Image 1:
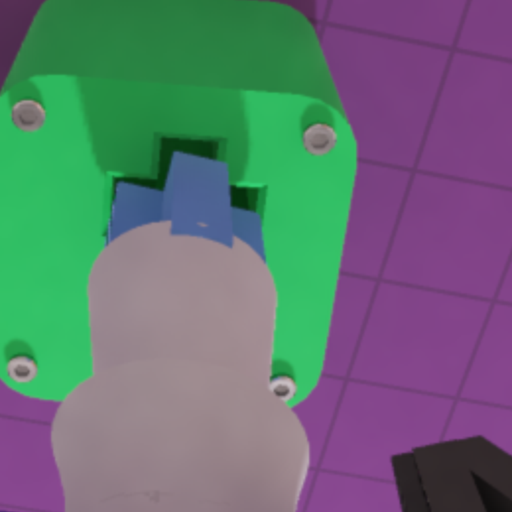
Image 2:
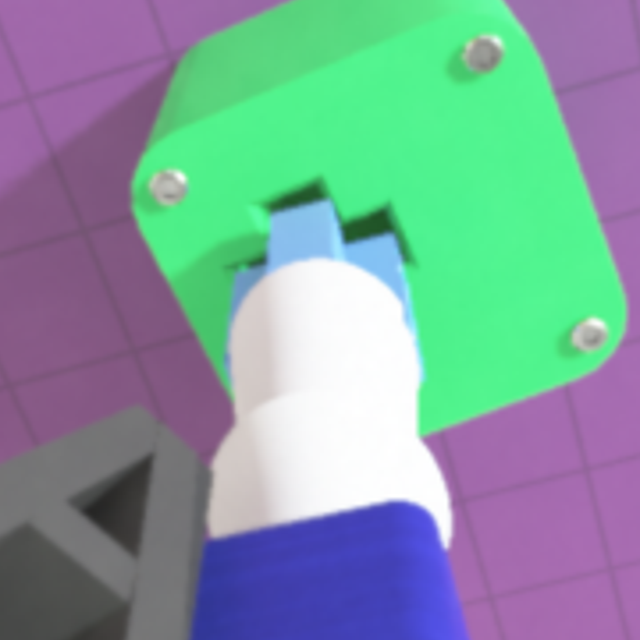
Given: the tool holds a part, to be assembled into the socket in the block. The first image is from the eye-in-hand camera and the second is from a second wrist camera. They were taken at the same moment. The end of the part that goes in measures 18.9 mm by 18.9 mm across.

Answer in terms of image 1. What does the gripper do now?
Twist the part 8.9° counterclockwise, as seen from its rear end. Then guide it straight in.
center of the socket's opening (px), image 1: (183, 210)
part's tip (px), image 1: (183, 219)
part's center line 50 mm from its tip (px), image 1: (180, 449)
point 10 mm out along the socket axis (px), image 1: (183, 243)
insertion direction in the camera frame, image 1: [0.01, -0.46, 0.89]
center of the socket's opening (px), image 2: (321, 268)
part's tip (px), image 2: (321, 278)
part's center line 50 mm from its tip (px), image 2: (328, 519)
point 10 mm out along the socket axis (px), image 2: (321, 302)
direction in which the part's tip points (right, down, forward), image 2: [-0.01, -0.45, 0.89]
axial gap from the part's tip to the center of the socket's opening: 2.9 mm
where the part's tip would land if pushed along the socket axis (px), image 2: (321, 268)
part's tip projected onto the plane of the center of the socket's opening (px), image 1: (183, 210)
